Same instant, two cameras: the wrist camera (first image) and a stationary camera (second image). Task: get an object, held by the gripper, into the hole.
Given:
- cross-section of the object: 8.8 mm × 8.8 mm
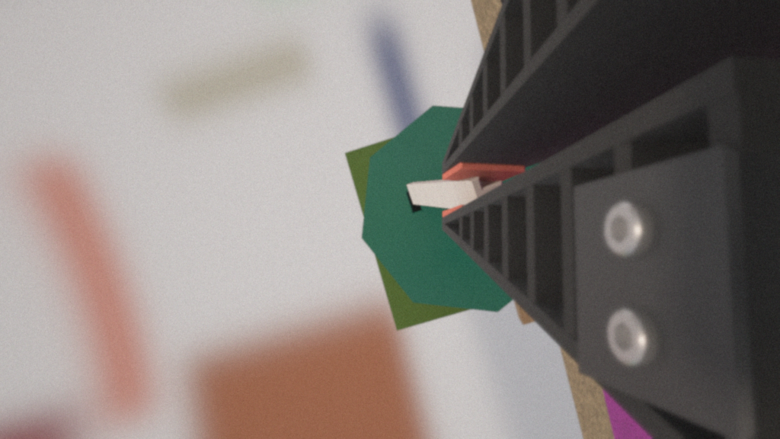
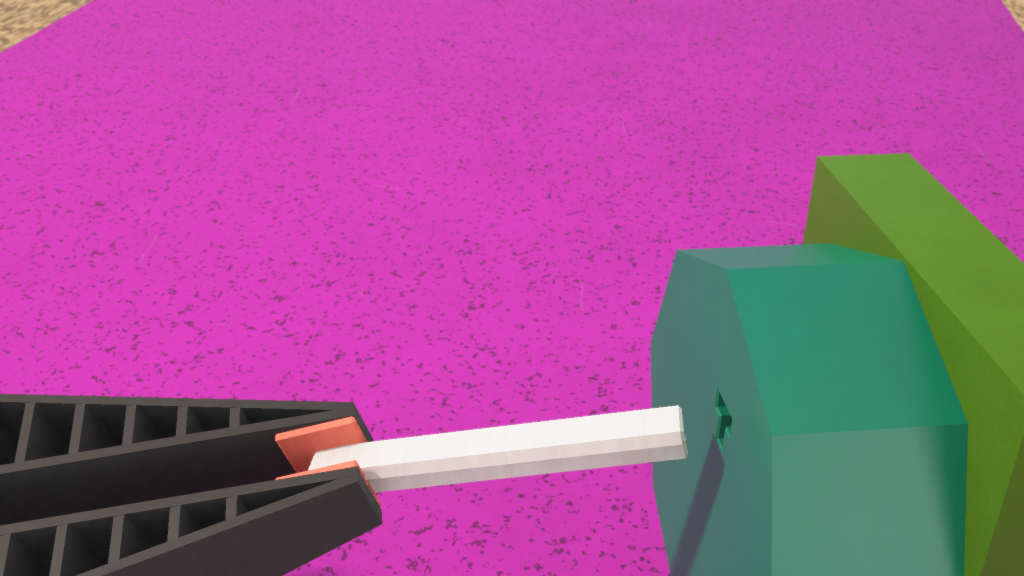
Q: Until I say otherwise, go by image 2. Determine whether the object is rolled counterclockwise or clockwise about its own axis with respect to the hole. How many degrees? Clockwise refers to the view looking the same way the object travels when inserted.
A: Counterclockwise, 3°

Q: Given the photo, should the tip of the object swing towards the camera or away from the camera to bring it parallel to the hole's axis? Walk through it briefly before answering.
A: If it were straight, the object would be seen about 75° from end-on
It's seen about 92° from end-on
Its tail end leans 92 - 75 = 17° away from the camera, so its tip points towards the camera
Answer: Away

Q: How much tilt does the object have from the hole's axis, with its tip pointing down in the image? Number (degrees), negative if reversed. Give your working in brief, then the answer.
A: Tip at [685, 436]
50 mm back along its center line: [439, 464]
If it were straight, that would be at [429, 451]
The difference has a component of 13.5 px down in the image
At about 5.12 px/mm, that's 13.5 / 5.12 = 2.6 mm
Its tail end leans asin(2.6 / 50) = 3° that way, so its tip points up in the image
Answer: -3

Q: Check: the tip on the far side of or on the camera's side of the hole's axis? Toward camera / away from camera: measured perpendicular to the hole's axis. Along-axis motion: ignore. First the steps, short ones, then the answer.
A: Tip at [685, 436], hole at [721, 424]
Gap along the axis ≈ 8.0 mm
Pushed straight in, it lands at [725, 433]
Its miss has a component of 2.7 px towards the camera
Scale that way ≈ 1.46 px/mm
Offset = 2.7 / 1.46 = 1.8 mm
Answer: Camera's side

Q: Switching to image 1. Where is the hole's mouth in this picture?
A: [420, 199]

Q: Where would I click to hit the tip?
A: [419, 190]

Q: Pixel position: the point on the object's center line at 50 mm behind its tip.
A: [456, 190]

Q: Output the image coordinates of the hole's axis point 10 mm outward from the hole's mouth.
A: [420, 196]

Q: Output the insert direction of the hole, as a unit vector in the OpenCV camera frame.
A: [0.09, 0.07, 0.99]

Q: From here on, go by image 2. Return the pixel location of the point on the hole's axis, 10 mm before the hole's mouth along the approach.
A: [672, 427]

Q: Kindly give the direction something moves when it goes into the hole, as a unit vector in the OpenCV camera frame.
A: [0.99, -0.05, 0.11]

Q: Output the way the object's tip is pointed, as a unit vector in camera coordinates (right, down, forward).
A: [0.97, -0.14, -0.18]

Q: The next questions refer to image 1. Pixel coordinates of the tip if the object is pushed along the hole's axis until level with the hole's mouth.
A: [419, 193]
